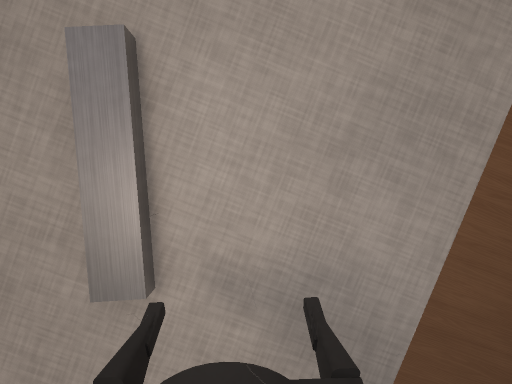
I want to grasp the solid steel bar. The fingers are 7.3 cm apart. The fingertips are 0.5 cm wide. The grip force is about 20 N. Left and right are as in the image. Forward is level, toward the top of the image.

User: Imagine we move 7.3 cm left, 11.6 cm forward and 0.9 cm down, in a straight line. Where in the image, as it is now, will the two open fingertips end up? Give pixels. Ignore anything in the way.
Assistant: (26, 86) and (165, 84)

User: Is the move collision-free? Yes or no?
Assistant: Yes
